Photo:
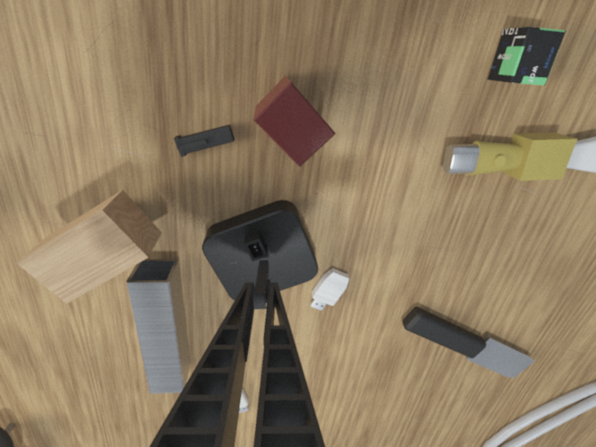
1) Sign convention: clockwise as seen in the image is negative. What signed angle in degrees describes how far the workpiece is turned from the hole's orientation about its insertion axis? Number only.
-20
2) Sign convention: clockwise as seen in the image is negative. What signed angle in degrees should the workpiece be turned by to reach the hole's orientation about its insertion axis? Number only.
20
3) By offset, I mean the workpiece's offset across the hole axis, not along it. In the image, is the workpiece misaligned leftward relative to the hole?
No
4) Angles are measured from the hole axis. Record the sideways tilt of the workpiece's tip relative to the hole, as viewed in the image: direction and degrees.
Right, 4°
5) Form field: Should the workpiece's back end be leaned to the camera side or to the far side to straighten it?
The back end should be leaned 2° to the camera side.
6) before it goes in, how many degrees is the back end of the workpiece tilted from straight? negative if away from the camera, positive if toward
-2°
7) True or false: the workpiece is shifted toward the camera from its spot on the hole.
False
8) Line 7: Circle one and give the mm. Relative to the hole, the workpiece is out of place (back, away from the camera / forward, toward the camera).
Back, away from the camera, 8 mm
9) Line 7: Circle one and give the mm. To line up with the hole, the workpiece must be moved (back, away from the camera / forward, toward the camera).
Forward, toward the camera, 8 mm
